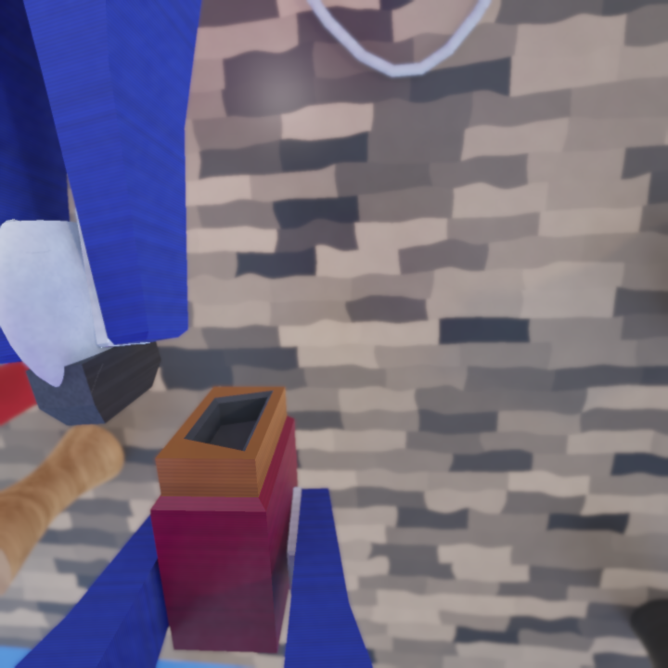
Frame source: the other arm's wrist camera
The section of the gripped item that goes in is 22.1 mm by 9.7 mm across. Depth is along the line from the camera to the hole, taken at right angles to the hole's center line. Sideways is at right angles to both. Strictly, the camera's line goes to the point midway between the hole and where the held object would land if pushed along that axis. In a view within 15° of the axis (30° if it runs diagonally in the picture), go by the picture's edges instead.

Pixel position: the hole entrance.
(230, 416)
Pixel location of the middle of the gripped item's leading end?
(110, 407)
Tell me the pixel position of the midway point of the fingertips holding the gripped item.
(92, 350)
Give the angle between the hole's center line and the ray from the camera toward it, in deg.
64
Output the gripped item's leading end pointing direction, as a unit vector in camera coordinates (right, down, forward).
[0.19, 0.96, 0.20]
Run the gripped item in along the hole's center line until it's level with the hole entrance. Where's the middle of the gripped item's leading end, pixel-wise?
(120, 462)
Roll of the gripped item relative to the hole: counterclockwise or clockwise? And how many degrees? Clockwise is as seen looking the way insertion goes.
4 degrees counterclockwise
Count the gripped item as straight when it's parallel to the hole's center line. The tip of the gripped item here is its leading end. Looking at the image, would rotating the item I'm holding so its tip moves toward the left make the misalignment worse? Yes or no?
No
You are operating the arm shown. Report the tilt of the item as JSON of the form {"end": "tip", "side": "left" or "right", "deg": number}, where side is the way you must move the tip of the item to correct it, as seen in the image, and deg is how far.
{"end": "tip", "side": "left", "deg": 7}
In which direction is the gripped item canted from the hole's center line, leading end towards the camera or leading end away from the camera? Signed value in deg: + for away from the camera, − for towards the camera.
-8
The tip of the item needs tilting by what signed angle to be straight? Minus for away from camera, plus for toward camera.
-8°
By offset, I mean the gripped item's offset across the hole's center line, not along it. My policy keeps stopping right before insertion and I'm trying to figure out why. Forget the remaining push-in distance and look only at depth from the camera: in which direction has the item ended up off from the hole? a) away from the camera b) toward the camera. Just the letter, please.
b
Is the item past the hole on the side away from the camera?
No
